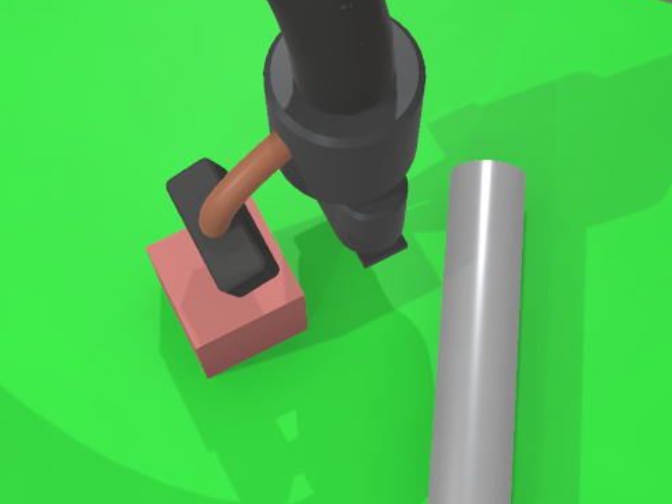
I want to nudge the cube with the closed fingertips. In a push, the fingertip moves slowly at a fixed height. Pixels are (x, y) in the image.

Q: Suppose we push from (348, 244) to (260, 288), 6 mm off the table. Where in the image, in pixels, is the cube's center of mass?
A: (229, 289)

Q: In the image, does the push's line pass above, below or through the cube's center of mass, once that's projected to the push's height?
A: Through it

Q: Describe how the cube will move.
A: It slides along with almost no turn.
